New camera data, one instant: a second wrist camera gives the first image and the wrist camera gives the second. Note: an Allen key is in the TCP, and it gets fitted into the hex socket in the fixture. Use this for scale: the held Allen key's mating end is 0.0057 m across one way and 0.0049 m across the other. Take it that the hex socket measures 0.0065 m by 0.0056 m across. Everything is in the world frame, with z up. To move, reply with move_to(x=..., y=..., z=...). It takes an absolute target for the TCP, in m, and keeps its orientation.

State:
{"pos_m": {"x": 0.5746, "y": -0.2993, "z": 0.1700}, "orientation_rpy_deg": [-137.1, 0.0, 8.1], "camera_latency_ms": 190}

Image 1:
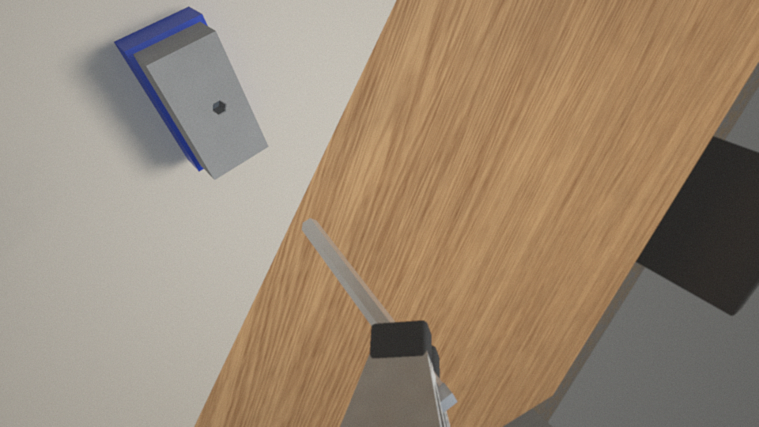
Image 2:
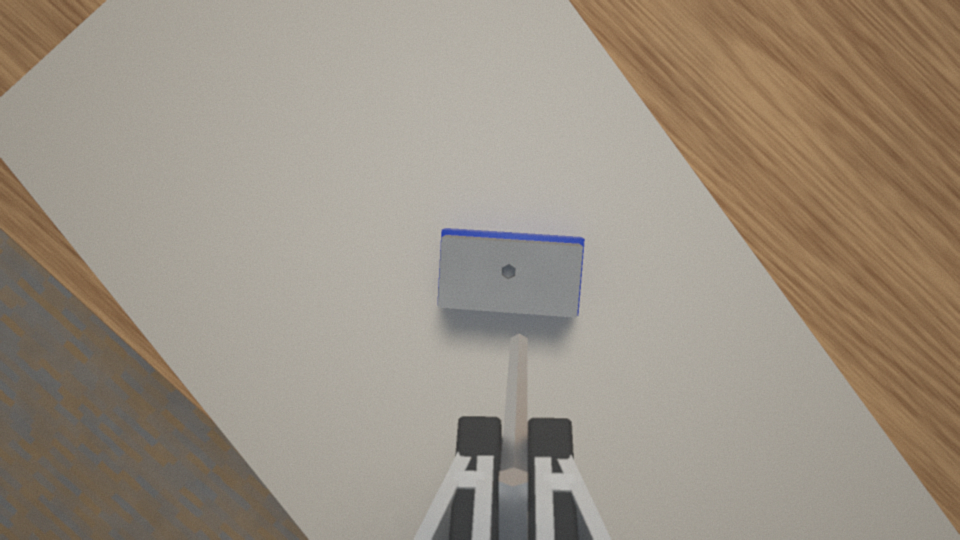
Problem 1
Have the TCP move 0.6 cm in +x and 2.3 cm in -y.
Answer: move_to(x=0.5806, y=-0.3223, z=0.1700)

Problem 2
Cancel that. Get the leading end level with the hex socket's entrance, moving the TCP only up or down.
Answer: move_to(x=0.5746, y=-0.2993, z=0.0857)
